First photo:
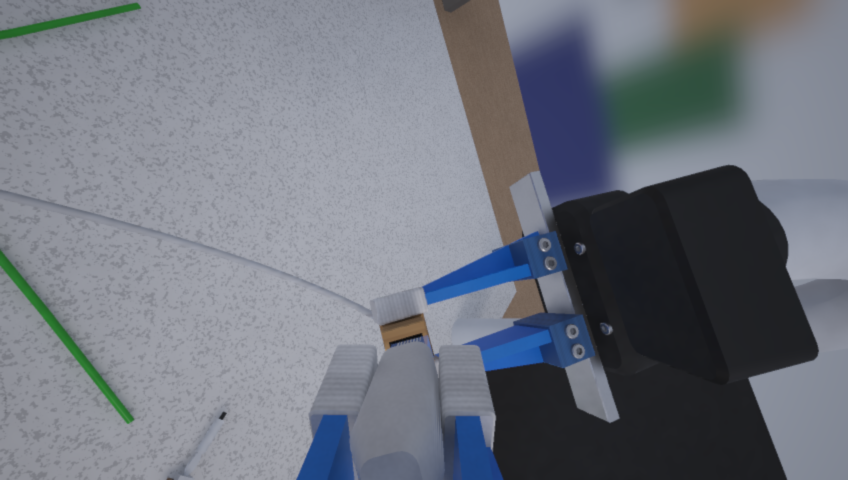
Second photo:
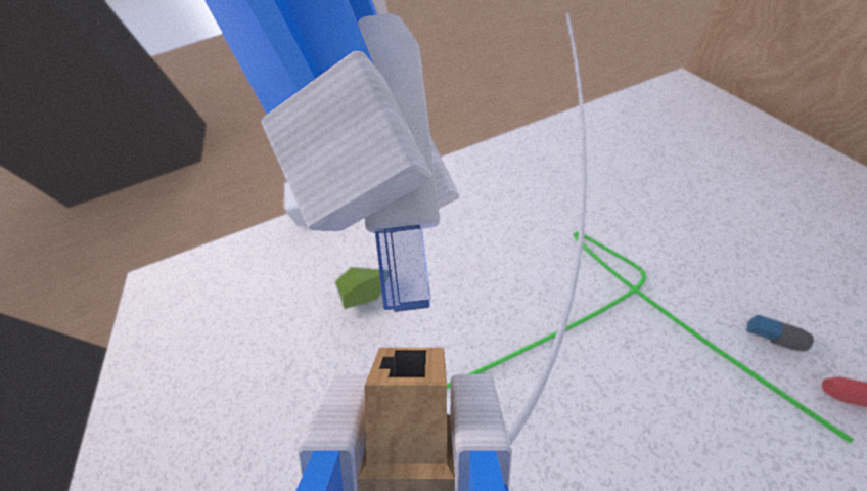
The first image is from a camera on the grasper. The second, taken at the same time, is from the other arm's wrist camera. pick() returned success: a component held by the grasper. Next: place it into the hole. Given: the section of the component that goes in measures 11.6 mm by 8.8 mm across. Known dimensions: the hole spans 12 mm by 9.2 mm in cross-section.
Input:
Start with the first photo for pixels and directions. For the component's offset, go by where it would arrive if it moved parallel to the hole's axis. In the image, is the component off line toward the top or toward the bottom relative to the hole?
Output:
Toward the top
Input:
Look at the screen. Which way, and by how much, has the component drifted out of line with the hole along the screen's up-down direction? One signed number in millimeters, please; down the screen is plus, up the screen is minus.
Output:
-1.4 mm
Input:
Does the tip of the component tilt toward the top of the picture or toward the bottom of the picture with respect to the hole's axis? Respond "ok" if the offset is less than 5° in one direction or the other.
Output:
up
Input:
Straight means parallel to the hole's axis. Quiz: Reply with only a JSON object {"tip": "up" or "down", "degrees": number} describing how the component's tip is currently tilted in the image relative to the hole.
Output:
{"tip": "up", "degrees": 9}
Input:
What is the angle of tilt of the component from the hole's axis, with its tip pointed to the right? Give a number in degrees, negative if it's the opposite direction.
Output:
6
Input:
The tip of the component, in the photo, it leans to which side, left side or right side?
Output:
right
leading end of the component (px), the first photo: (412,349)
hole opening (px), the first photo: (408,347)
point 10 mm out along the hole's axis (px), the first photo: (409,353)
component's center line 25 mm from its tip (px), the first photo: (406,387)
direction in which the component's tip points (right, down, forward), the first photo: [0.01, 0.00, 1.00]
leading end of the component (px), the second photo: (413,304)
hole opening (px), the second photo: (408,362)
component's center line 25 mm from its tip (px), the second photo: (398,178)
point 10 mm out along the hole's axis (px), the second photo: (408,314)
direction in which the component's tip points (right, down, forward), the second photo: [0.12, 0.99, -0.01]
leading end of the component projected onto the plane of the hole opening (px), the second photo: (414,365)
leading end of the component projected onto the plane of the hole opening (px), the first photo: (410,343)
